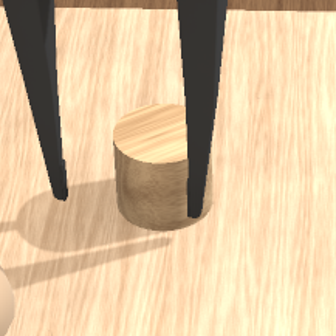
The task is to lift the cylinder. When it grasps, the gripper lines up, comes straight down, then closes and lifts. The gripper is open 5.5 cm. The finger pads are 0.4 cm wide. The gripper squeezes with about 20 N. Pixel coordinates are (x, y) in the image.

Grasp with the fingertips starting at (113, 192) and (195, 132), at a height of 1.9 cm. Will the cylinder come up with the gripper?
Yes
